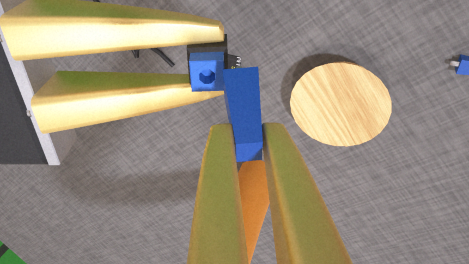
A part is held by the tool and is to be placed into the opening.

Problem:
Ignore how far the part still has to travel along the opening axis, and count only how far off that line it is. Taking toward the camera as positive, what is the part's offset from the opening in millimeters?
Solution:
3 mm
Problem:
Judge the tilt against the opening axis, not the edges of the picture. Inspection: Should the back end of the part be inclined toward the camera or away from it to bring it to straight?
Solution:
The back end should be inclined 18° toward the camera.
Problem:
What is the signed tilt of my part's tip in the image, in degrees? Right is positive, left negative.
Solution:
-3°
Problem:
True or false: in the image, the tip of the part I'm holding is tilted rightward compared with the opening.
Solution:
False
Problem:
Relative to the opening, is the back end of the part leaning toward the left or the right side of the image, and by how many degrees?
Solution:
Toward the right side, 3 degrees
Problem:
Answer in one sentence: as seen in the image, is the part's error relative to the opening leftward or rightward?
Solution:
Its error is rightward.
